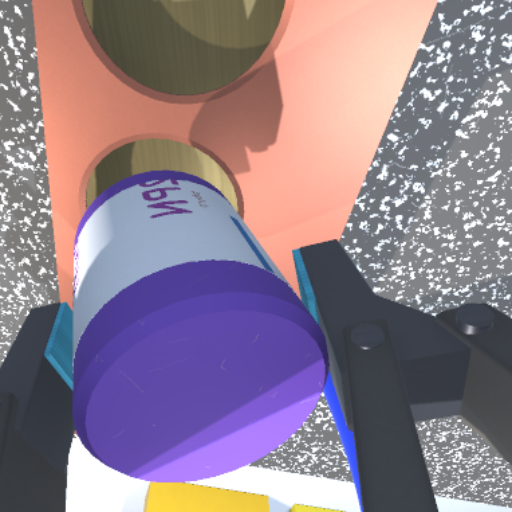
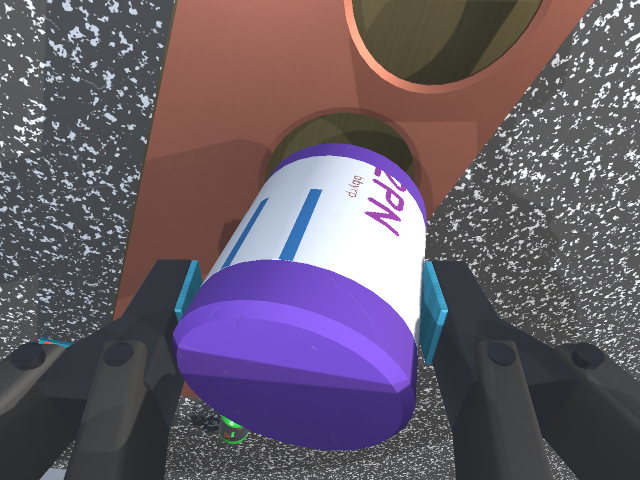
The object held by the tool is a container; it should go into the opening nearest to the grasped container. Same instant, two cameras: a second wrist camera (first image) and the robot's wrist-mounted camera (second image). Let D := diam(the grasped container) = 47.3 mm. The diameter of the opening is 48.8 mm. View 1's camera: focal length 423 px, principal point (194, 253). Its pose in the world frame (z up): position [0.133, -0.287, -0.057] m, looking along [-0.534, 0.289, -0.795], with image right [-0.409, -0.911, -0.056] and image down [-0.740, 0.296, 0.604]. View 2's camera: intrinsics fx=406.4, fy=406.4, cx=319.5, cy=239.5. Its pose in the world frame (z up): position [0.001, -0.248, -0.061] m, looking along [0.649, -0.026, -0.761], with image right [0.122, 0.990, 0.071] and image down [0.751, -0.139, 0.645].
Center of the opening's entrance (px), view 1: (161, 213)
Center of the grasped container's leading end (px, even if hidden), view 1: (159, 246)
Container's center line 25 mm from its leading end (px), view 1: (176, 298)
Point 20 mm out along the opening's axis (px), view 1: (152, 250)
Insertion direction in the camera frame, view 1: [0.06, -0.60, 0.79]
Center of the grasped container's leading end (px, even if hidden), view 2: (342, 214)
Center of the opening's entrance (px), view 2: (340, 186)
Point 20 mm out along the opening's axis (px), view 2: (348, 224)
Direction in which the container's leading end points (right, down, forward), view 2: [0.23, -0.63, 0.74]
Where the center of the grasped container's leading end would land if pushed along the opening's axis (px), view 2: (337, 183)
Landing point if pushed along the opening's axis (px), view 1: (165, 215)
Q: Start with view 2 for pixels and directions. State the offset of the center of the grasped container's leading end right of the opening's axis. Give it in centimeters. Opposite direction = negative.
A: -0.09
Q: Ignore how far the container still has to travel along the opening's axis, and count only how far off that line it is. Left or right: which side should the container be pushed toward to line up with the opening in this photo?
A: right
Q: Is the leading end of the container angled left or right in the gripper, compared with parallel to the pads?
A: Right
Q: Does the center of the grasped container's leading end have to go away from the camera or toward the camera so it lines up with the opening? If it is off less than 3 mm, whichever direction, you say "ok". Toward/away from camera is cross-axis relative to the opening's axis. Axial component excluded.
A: ok
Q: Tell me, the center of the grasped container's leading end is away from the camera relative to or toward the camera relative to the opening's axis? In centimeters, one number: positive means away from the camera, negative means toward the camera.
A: -0.13
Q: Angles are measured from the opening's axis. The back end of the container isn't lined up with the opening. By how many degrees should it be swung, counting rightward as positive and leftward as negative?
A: +17.2°
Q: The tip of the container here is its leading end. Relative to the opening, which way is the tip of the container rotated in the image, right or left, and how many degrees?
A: Right, 17.2 degrees
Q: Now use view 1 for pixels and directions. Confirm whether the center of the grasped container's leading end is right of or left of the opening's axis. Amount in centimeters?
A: Right, 0.15 cm
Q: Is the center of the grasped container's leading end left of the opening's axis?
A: No
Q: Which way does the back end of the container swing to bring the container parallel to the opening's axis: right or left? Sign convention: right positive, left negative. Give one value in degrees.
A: -14.9
